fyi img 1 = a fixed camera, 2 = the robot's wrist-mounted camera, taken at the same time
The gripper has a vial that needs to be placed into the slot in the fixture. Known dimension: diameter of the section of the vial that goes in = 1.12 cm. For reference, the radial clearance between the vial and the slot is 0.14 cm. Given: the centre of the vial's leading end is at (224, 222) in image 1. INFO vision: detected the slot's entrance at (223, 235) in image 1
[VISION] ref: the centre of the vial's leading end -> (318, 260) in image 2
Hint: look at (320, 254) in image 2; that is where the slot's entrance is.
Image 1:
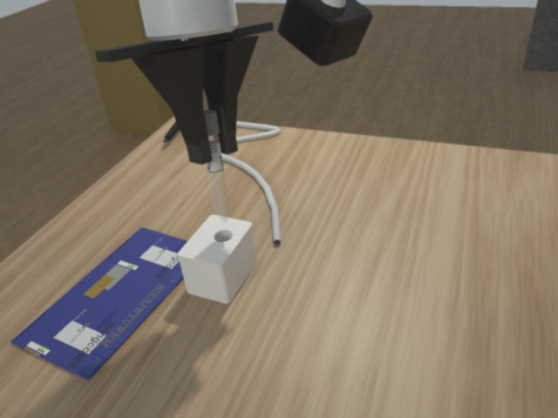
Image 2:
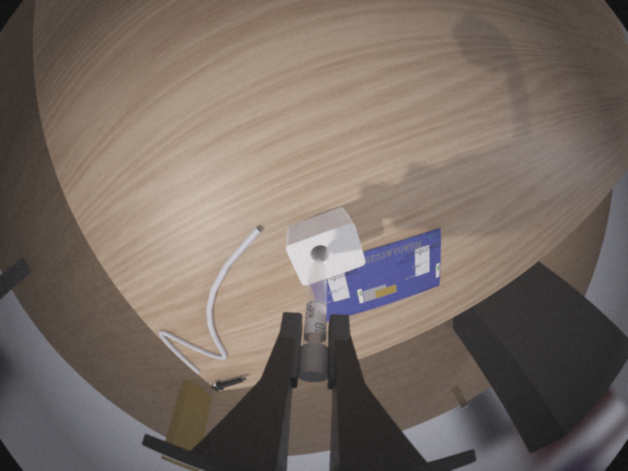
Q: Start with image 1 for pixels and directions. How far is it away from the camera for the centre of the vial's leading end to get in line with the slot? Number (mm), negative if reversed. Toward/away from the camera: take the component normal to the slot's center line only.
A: -0.3

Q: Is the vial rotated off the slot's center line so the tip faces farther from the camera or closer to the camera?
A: closer

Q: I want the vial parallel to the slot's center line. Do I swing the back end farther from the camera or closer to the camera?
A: closer

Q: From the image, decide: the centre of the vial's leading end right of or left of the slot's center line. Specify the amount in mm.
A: right, 2.9 mm
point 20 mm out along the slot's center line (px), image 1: (219, 214)
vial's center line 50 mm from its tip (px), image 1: (213, 157)
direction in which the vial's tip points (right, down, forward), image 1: [0.11, 0.91, 0.40]
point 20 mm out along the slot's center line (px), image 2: (323, 268)
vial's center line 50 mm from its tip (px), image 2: (315, 321)
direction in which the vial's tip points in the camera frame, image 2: [0.04, -0.55, 0.84]
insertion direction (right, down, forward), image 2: [-0.08, -0.40, 0.91]
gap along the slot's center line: 11.8 mm
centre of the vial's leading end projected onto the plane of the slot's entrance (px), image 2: (316, 252)
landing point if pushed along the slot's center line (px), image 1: (227, 234)

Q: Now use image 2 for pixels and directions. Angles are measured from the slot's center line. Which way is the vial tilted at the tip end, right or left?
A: Right

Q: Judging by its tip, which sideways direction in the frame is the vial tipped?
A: Right

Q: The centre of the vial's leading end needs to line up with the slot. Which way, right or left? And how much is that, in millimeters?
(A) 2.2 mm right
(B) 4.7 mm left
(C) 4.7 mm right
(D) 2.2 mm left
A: A
